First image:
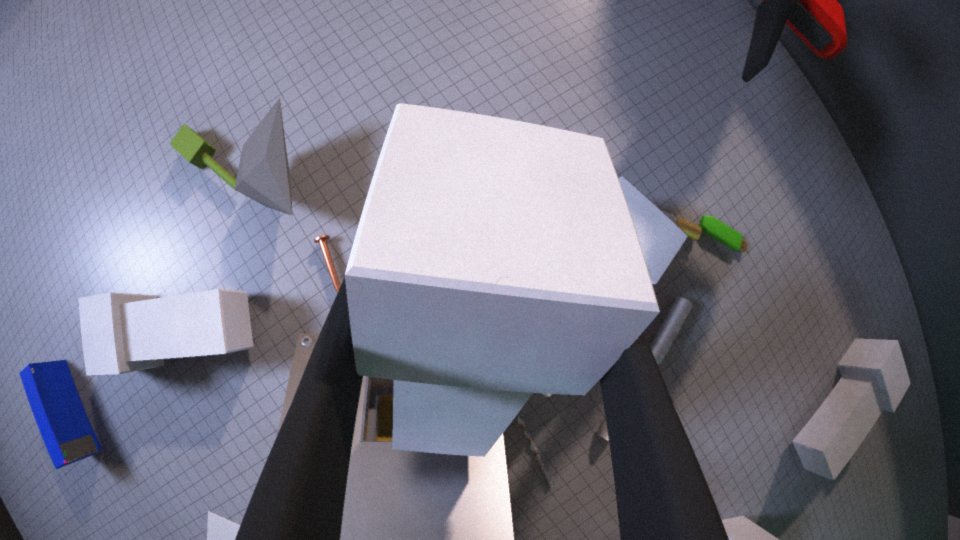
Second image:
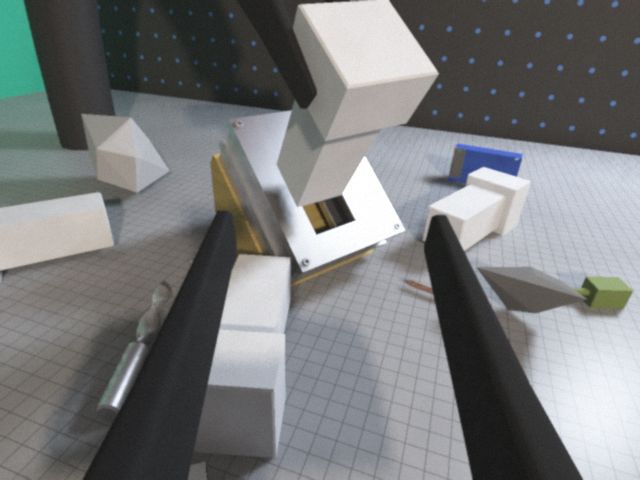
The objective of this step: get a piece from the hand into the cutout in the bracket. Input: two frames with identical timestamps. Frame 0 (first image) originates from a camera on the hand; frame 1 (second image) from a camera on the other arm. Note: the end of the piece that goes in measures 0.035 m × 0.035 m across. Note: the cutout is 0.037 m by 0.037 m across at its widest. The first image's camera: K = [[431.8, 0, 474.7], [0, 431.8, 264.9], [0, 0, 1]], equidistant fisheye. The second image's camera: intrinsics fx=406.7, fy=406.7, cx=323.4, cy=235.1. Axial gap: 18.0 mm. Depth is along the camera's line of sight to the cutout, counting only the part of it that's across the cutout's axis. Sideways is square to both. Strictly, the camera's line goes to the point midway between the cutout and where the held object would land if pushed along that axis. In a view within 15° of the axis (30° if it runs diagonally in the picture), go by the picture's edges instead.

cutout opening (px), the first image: (406, 402)
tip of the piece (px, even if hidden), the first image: (441, 412)
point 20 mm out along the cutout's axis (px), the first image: (400, 380)
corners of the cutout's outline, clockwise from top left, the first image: (368, 368), (446, 367), (448, 439), (362, 439)
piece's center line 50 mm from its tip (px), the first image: (458, 354)
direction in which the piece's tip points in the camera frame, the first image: [-0.17, 0.64, 0.75]
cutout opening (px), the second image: (325, 204)
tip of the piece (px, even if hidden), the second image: (309, 180)
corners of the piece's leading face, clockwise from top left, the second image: (278, 166), (320, 156), (339, 194), (297, 206)
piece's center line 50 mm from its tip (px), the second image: (329, 133)
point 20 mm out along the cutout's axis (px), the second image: (338, 192)
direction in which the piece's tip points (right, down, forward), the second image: [-0.27, 0.43, 0.86]
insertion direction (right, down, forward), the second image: [-0.44, 0.38, 0.81]
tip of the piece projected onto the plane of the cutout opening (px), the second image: (299, 192)
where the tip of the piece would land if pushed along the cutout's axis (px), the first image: (443, 430)
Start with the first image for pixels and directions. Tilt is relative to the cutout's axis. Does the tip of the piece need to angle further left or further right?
Further right
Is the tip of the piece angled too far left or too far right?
Too far left
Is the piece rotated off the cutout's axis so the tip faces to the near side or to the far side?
far side
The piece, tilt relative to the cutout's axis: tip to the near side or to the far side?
far side
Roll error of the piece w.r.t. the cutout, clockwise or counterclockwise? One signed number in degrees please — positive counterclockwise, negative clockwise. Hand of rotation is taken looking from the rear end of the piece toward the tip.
-4
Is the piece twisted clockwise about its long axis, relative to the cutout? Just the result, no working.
yes
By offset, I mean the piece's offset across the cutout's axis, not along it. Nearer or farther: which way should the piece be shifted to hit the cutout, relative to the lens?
Farther
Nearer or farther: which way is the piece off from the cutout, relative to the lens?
Nearer
